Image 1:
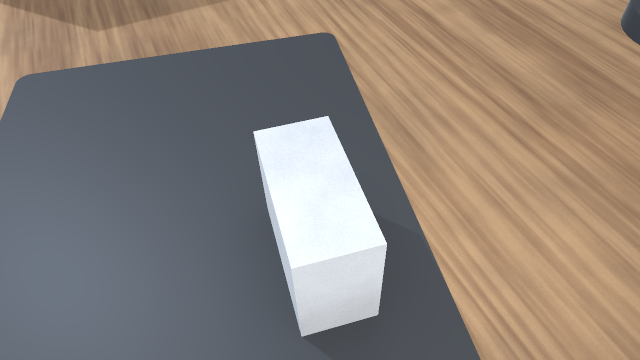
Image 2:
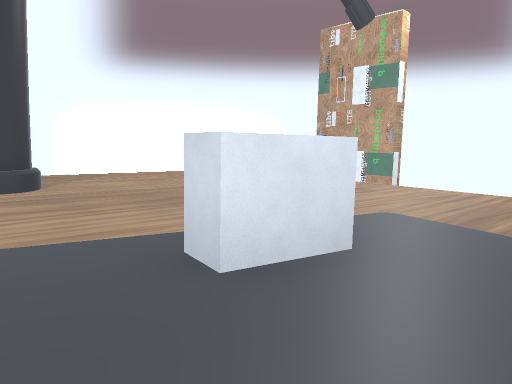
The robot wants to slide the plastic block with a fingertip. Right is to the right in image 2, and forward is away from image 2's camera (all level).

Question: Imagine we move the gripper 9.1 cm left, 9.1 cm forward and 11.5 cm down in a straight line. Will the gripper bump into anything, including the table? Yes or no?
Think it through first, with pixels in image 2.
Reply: Path of the gripper's tip: (366, 23) to (241, 171)
Height above the table: 13.8 cm to 2.3 cm
Nothing is in the way.
Answer: No
